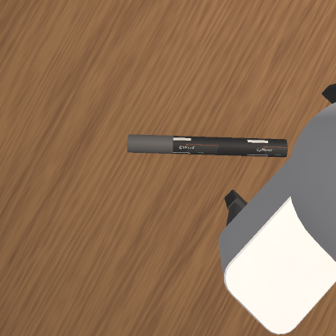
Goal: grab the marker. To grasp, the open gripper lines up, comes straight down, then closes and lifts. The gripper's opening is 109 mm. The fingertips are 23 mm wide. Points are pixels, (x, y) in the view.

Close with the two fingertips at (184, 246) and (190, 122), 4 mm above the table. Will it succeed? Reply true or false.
true
